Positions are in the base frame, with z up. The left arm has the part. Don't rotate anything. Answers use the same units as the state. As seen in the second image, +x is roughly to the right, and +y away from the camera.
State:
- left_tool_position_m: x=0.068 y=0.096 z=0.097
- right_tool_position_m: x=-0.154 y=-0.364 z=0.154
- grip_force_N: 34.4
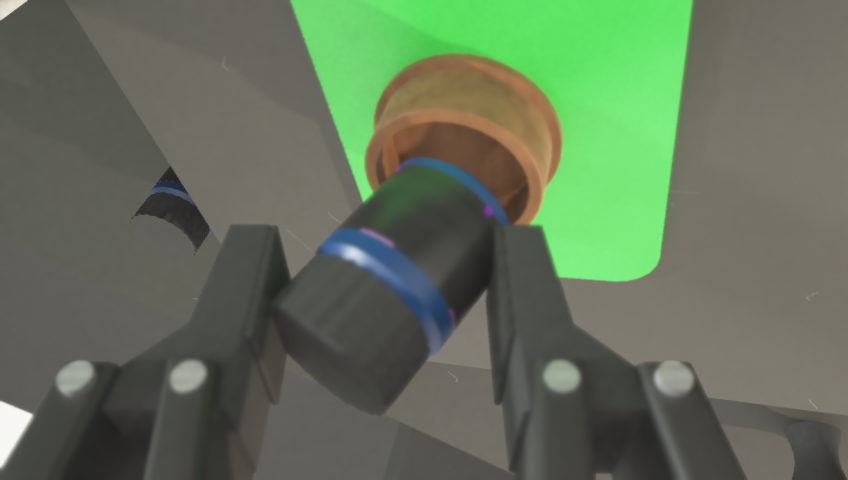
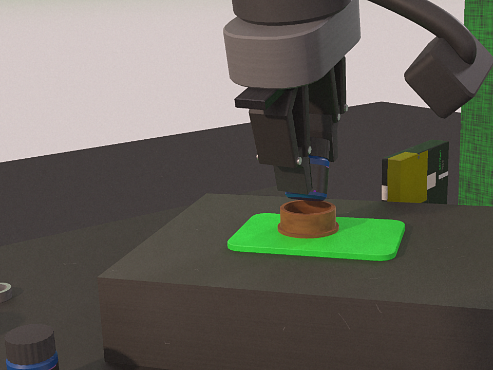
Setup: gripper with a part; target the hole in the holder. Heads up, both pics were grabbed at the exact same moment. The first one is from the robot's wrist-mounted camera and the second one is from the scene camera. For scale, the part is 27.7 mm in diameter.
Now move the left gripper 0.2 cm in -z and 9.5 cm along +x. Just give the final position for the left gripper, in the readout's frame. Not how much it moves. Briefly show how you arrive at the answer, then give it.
Now at x=0.068 y=0.096 z=0.097
Move by x=0.095 y=0.000 z=-0.002
x: 0.068 + 0.095 = 0.163
y: 0.096 + 0.000 = 0.096
z: 0.097 - 0.002 = 0.095
Answer: x=0.163 y=0.096 z=0.095
